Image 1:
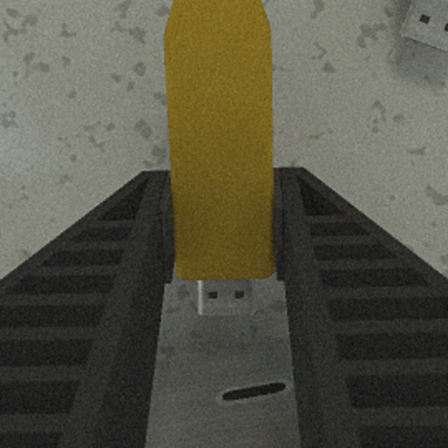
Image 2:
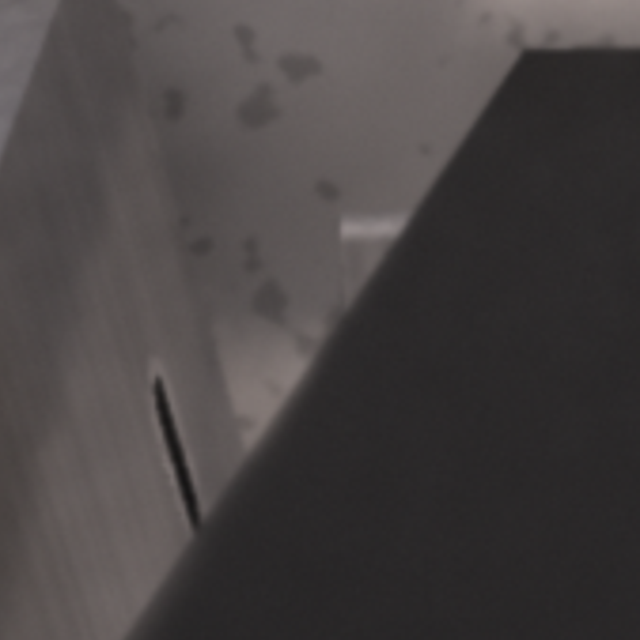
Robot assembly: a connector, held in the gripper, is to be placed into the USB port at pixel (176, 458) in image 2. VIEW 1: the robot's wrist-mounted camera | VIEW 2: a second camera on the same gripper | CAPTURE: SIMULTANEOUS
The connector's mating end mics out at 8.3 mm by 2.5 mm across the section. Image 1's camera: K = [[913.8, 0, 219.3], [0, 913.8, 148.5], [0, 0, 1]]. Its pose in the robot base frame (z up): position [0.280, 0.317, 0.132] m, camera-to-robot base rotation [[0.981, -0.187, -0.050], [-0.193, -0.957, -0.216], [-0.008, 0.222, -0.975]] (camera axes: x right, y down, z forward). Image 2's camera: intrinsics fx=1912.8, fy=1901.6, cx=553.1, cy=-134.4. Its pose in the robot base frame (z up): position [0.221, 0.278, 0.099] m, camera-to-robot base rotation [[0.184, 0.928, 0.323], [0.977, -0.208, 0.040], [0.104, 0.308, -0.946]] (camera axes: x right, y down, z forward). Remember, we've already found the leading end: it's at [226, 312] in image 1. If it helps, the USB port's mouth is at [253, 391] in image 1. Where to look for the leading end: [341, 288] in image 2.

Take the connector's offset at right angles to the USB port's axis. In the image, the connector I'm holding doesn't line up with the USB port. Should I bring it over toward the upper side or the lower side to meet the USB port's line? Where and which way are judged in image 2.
lower
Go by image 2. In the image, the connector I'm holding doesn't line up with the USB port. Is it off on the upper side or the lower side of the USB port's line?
upper
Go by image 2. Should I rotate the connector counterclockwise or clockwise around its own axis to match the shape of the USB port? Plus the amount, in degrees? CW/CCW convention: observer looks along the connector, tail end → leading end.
counterclockwise, 1 degree
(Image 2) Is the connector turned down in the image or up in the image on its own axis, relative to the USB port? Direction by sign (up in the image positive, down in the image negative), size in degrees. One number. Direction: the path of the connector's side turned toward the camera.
1
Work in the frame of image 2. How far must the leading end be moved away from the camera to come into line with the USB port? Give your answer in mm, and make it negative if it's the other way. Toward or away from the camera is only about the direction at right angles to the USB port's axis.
-6.2
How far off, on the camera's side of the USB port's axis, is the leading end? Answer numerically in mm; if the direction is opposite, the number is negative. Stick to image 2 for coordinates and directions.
-6.2
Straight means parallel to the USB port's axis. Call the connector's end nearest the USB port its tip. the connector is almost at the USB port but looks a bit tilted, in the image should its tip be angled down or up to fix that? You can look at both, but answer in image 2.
its tip should be angled down.
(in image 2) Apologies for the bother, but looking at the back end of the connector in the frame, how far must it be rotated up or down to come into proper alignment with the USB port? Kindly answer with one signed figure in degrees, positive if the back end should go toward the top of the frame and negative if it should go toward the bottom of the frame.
+11°
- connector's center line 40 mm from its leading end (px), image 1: [217, 30]
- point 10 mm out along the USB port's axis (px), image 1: [239, 323]
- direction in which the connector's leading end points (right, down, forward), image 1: [0.03, 0.95, 0.32]
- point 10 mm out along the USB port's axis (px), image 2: [387, 411]
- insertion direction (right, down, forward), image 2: [-0.98, 0.21, -0.04]
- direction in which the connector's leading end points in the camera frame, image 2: [-1.00, 0.02, 0.01]
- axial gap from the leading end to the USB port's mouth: 8.3 mm
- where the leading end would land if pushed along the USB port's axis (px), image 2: [180, 323]
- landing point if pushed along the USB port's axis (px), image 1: [238, 365]
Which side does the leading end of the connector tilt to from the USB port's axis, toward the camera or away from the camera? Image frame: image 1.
away
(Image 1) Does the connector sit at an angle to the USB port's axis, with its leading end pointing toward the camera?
no
